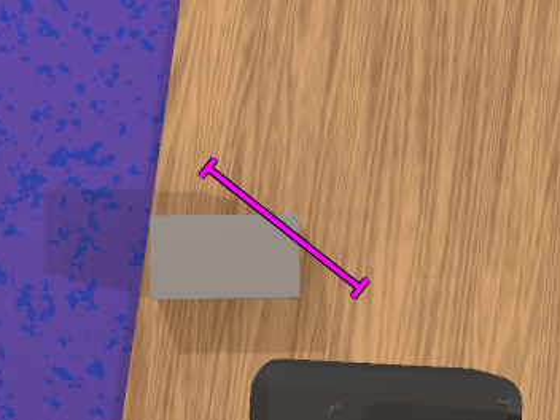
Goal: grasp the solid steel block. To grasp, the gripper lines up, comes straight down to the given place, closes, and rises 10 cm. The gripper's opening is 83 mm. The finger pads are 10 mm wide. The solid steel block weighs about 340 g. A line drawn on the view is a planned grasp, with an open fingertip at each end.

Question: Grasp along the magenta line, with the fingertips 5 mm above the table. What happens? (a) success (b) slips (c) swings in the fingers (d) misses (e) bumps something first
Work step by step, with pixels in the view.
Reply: Open fingertips: (207, 167) and (359, 288)
Way in: clear.
The fingers overlap it by 15 mm from their tips.
They meet a corner or a slope.
That's too steep for friction to hold.
Answer: b
